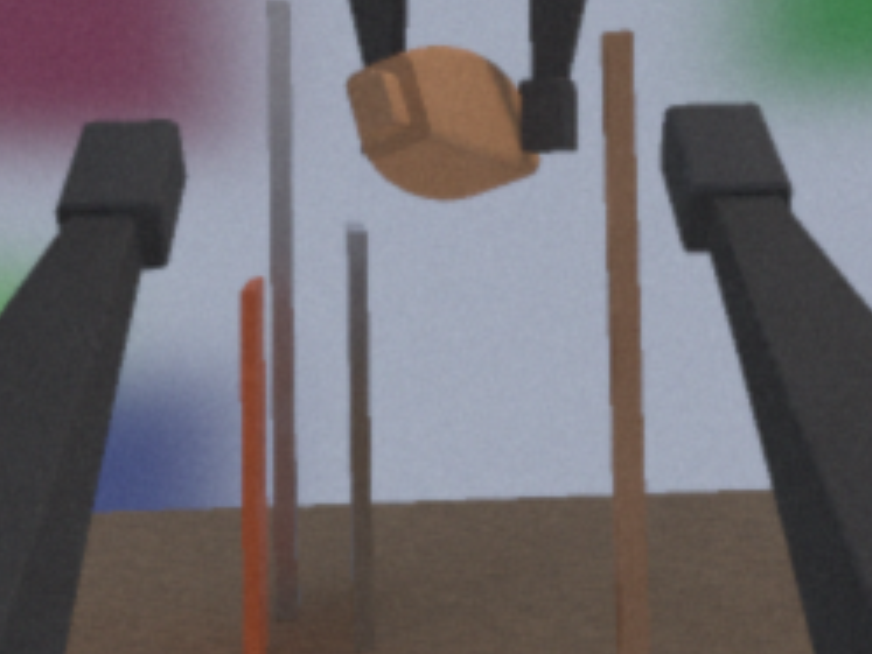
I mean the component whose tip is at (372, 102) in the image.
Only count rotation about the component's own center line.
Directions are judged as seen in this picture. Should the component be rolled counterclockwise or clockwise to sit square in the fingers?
Clockwise
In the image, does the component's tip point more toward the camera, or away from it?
Toward
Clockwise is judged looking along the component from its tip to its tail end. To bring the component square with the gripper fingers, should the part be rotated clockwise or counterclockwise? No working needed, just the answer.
Clockwise
